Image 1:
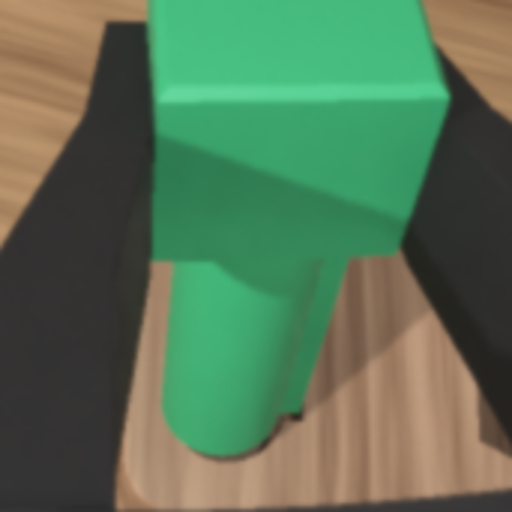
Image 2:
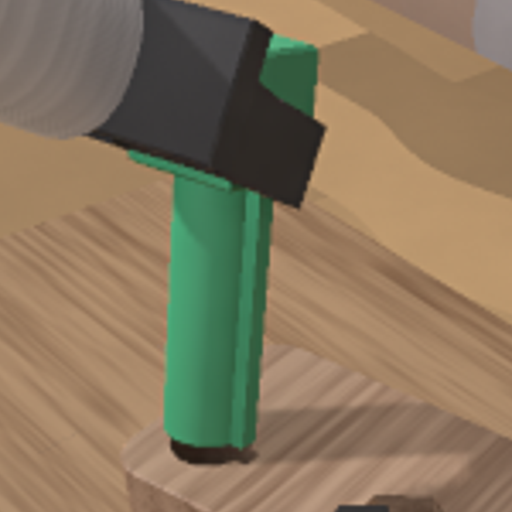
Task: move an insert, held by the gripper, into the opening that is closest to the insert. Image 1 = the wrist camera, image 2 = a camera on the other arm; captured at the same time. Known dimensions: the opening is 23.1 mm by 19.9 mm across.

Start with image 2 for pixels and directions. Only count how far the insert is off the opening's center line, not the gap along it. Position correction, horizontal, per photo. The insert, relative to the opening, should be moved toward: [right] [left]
Right

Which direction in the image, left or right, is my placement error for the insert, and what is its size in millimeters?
Left, 1 mm

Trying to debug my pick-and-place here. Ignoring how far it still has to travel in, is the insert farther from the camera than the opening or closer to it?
Farther

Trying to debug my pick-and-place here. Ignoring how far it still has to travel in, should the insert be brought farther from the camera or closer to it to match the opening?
Closer

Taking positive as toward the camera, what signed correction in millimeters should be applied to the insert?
+1 mm

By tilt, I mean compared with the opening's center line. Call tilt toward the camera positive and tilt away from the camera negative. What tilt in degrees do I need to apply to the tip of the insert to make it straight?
-12°

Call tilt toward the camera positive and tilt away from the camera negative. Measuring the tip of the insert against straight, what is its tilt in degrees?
+12°

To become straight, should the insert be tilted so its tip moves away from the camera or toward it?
It should be tilted so its tip moves away from the camera.

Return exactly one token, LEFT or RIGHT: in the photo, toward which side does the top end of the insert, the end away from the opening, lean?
RIGHT

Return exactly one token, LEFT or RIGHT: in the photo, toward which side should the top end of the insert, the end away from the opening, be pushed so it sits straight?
LEFT

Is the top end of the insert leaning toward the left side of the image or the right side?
Right side

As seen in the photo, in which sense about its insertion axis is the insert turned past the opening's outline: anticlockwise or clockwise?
anticlockwise

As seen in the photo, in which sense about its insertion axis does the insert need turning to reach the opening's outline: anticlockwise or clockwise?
clockwise

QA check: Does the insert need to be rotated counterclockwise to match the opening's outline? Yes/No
No
